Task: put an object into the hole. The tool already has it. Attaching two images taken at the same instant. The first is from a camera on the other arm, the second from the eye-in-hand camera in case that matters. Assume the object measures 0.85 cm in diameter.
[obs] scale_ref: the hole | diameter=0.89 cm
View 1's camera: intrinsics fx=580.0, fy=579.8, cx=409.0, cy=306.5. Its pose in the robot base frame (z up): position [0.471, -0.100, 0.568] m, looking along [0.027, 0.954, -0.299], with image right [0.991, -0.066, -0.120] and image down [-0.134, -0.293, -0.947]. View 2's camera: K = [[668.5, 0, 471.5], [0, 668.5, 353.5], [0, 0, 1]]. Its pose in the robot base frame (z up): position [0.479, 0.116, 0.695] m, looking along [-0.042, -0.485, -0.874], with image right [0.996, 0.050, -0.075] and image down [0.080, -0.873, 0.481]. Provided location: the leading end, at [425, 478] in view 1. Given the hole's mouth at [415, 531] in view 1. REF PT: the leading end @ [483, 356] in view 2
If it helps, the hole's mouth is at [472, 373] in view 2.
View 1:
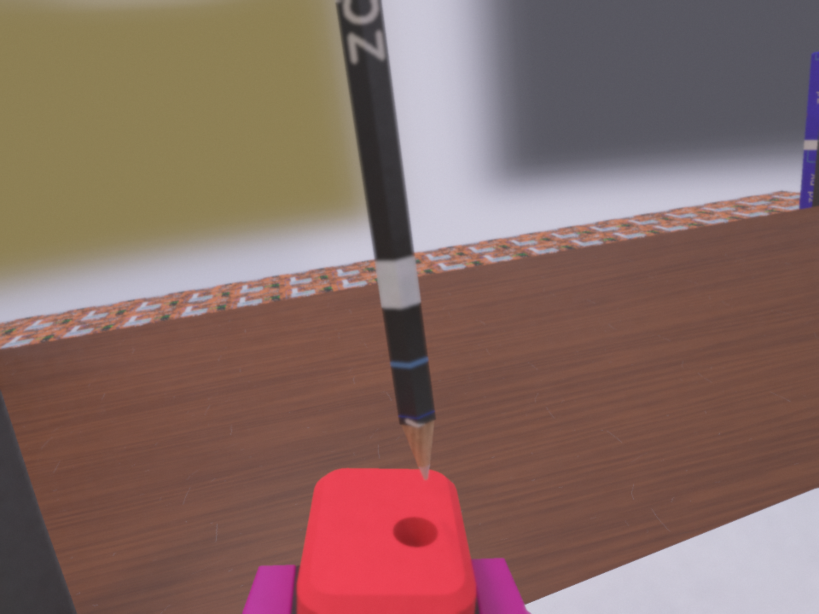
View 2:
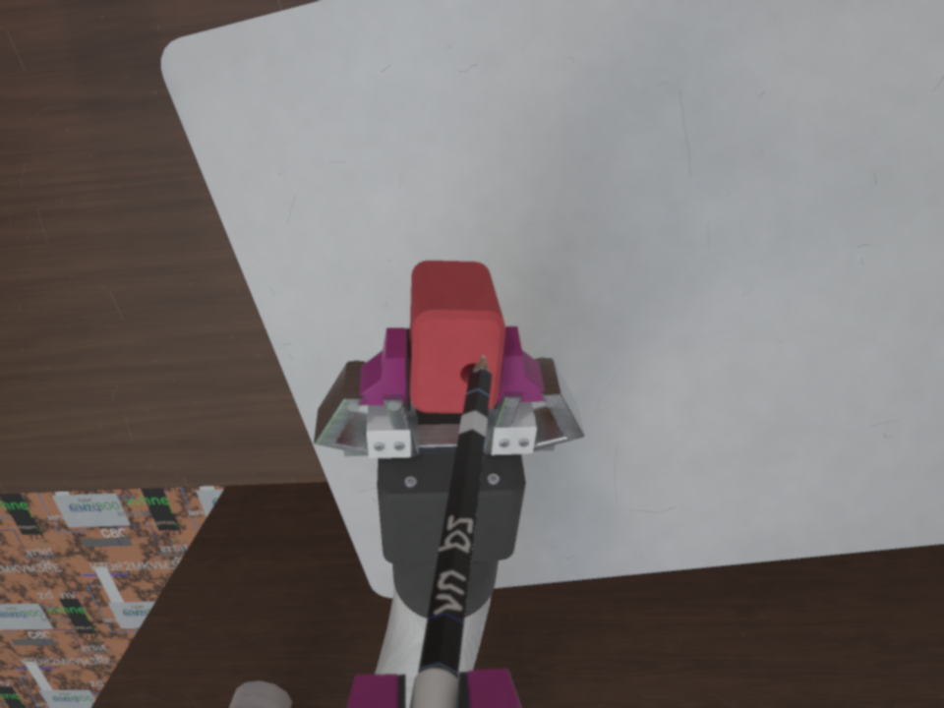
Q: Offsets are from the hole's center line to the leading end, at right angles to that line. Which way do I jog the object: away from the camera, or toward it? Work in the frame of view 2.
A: away
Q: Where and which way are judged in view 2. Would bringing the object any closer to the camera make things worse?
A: Yes
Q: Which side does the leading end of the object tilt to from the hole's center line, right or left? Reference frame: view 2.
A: right
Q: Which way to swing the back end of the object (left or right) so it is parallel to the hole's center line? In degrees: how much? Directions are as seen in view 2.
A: 10° right
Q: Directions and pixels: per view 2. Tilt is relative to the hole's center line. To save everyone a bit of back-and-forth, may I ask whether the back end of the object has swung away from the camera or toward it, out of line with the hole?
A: Toward
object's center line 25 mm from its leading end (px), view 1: [410, 370]
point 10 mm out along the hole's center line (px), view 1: [418, 487]
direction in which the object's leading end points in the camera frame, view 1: [0.13, 0.94, 0.30]
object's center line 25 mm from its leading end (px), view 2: [478, 395]
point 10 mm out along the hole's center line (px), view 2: [475, 389]
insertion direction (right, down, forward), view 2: [-0.09, -0.50, 0.86]
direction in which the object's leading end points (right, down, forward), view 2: [0.08, -0.48, 0.87]
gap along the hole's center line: 5 mm
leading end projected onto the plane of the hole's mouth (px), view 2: [482, 348]
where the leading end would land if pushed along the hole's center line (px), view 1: [424, 499]
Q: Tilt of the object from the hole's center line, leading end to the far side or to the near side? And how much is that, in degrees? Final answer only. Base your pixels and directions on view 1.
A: 1° to the far side
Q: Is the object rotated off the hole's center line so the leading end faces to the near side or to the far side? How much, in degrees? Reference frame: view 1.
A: 1° to the far side
